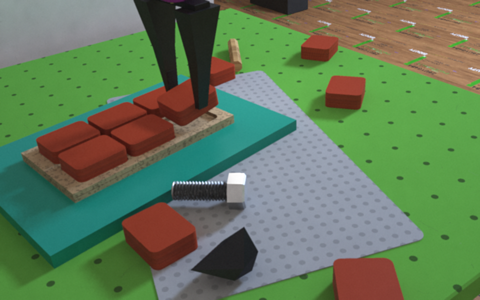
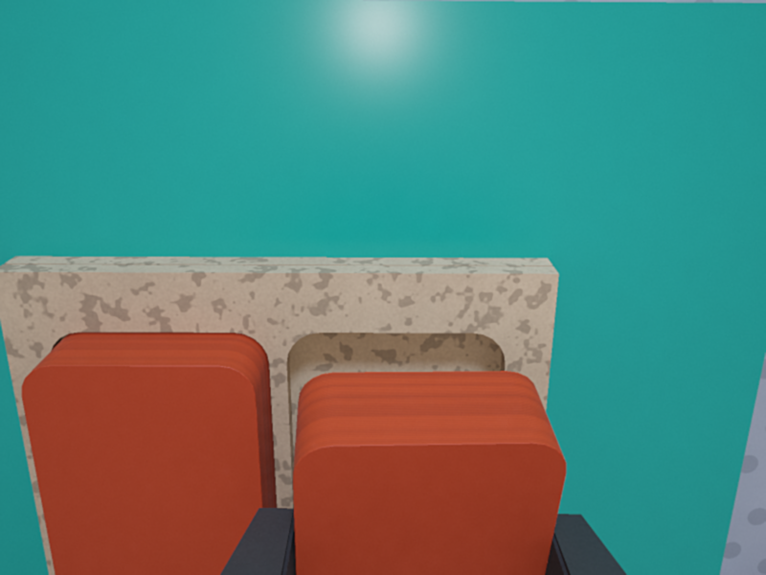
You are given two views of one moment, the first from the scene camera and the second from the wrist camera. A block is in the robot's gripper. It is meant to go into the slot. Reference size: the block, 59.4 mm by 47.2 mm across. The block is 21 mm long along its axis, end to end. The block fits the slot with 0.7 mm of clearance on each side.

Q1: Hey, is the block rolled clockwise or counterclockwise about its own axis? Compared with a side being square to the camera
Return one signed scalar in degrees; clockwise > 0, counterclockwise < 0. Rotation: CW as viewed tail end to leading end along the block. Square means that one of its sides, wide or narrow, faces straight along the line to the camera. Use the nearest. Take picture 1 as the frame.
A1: -32

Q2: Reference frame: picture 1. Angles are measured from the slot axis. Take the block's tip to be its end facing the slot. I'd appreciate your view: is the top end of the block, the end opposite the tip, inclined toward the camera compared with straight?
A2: Yes

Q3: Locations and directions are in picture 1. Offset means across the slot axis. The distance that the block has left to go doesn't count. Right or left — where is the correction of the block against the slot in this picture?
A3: Left

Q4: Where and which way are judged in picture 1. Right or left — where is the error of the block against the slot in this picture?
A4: Right

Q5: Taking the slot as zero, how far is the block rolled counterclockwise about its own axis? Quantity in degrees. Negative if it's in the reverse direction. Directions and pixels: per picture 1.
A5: -1

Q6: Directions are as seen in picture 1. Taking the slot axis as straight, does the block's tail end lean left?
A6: Yes

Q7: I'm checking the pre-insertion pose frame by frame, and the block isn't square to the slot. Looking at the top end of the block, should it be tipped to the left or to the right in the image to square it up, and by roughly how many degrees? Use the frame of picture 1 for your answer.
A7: To the right, about 5°

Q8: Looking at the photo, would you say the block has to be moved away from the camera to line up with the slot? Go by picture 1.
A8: Yes

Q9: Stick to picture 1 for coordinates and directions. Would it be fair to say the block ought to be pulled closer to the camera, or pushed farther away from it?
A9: pushed
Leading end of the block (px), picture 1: [189, 108]
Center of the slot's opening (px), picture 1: [188, 119]
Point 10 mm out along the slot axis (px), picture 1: [187, 112]
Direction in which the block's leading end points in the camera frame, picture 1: [0.13, 0.76, 0.63]
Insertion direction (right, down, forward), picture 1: [0.06, 0.85, 0.52]
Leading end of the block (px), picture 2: [412, 486]
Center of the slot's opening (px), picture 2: [394, 452]
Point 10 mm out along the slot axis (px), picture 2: [395, 478]
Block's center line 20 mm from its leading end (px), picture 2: [422, 564]
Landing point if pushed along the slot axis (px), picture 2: [409, 445]
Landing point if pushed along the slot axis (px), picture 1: [191, 119]

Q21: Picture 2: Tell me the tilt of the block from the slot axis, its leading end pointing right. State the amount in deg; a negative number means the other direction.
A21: -3

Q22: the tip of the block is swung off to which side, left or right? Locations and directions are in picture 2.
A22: left

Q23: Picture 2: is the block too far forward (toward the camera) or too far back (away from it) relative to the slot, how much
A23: too far forward, 1.8 mm

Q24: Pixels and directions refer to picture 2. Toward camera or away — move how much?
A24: 1.8 mm away from the camera.
